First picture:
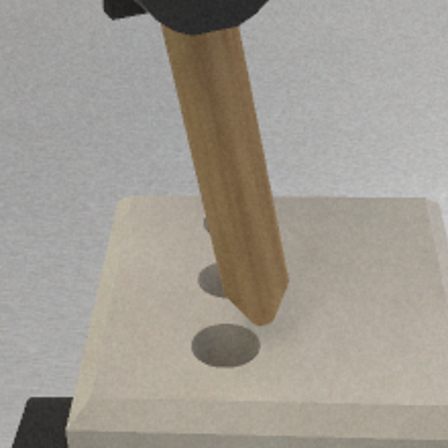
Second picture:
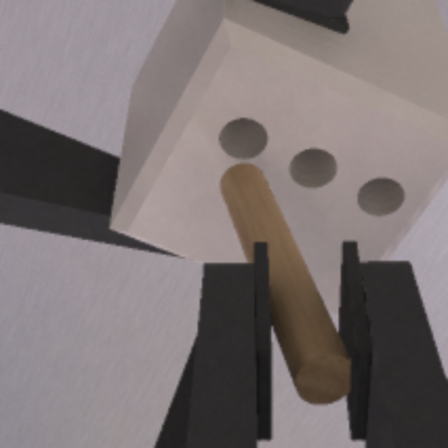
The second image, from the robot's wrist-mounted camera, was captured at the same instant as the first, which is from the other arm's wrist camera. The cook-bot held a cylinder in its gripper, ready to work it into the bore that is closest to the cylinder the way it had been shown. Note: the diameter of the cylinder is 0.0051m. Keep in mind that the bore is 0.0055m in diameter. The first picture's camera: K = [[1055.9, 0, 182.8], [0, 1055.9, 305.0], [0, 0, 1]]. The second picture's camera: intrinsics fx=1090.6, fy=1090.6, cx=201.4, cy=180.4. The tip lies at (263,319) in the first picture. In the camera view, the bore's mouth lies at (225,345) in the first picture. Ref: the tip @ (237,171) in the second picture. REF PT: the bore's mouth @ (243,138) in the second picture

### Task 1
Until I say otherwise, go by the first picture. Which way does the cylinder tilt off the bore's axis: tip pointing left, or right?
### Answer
right
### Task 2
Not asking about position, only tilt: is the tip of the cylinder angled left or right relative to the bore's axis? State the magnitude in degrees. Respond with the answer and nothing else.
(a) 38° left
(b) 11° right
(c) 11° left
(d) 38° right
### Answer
b
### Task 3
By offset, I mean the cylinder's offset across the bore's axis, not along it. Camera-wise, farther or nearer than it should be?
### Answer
Farther
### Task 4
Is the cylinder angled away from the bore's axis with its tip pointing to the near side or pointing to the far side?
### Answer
near side
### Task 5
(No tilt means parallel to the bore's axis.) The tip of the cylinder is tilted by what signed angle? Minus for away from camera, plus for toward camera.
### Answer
+7°
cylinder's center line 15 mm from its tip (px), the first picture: (225,143)
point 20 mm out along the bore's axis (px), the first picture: (223,118)
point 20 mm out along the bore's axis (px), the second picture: (244,248)
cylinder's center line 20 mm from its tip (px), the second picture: (276,263)
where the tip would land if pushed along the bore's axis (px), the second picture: (237,160)
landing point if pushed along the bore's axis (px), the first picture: (262,340)
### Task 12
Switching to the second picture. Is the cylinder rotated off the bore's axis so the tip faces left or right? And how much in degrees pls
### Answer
11° left
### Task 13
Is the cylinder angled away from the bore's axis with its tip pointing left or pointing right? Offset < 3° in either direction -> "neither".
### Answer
left
